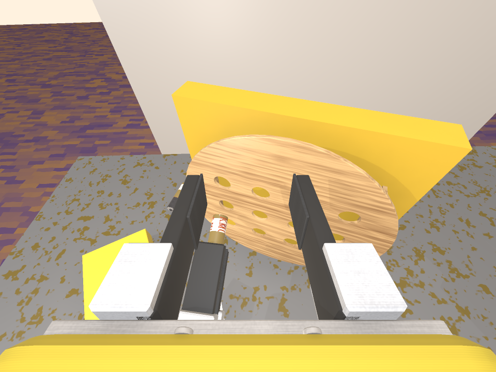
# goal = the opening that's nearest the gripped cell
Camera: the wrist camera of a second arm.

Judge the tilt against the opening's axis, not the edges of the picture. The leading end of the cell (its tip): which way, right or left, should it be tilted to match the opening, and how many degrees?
Right, 16°
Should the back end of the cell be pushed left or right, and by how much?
Left, 16°
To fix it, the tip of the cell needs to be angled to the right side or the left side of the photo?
It needs to be angled to the right side.
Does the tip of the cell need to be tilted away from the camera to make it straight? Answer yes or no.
yes
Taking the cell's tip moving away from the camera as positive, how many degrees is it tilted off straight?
-7°
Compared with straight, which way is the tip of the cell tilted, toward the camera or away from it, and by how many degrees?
Toward the camera, 7°
